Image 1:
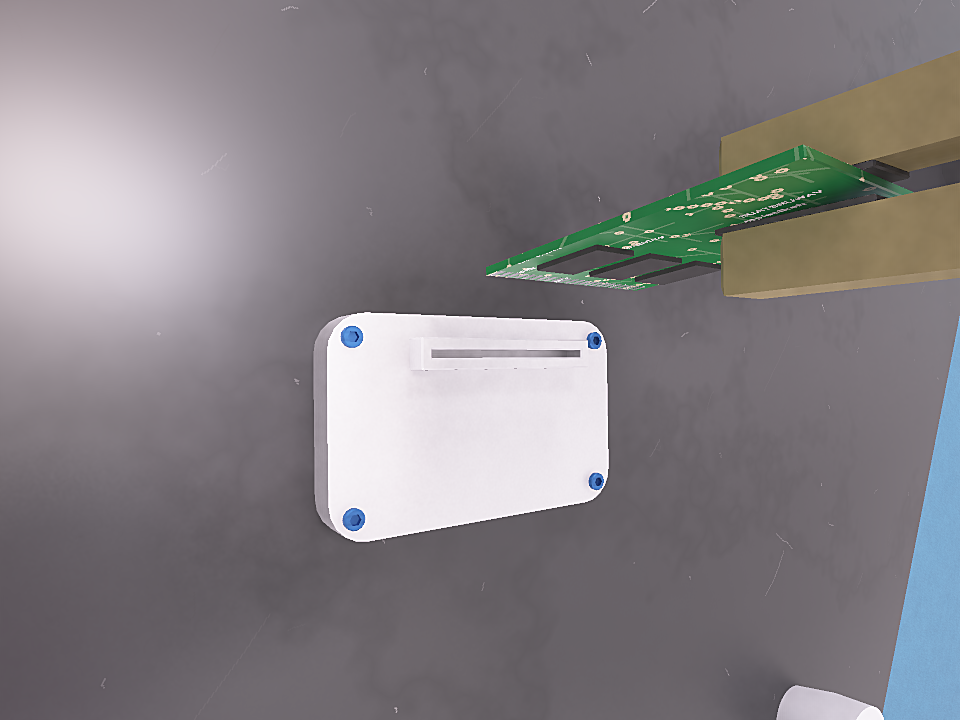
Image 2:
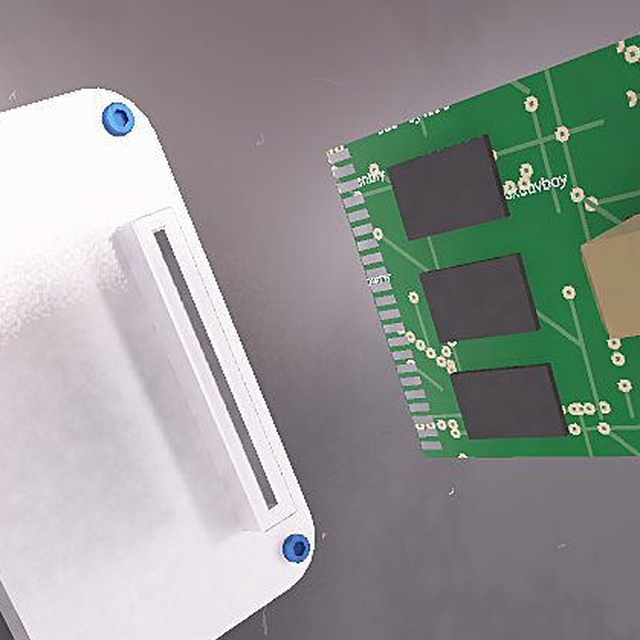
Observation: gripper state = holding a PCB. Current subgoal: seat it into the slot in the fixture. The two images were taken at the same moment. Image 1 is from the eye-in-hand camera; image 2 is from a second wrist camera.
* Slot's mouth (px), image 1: (513,353)
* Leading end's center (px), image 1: (568,280)
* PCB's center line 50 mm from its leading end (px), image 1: (801,209)
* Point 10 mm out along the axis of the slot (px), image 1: (538,352)
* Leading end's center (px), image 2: (380,310)
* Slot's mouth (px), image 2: (220,373)
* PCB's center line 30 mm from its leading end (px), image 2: (571,277)
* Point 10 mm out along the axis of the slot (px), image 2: (255,367)
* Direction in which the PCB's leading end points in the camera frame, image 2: [-0.64, 0.00, 0.77]
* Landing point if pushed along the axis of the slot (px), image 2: (292,330)
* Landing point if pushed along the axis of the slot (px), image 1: (509,291)
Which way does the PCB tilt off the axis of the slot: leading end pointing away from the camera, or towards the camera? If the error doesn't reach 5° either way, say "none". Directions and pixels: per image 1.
none
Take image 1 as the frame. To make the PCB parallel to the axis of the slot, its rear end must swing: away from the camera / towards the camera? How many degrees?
Towards, 4°
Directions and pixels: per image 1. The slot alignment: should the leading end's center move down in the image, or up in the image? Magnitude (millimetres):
Down, 15.4 mm
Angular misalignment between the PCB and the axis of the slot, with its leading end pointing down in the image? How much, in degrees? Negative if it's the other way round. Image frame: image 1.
5
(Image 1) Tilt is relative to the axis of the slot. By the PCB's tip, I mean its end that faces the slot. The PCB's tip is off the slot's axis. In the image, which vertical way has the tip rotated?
Down
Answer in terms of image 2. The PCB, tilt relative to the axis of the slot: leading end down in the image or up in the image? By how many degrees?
Up, 2°
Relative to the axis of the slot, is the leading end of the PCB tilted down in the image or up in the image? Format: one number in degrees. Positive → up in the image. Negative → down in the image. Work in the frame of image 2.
2
